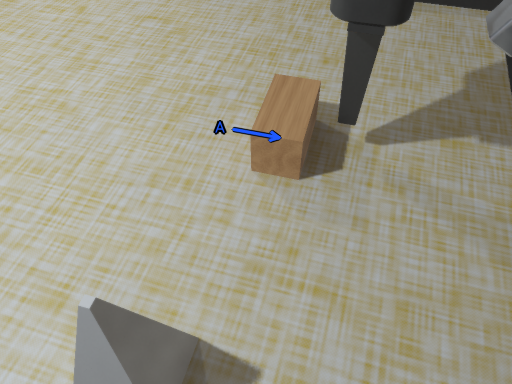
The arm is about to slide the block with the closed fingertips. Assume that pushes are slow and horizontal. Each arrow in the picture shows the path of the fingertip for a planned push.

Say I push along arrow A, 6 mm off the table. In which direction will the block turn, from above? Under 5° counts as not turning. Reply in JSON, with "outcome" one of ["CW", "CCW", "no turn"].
{"outcome": "no turn"}
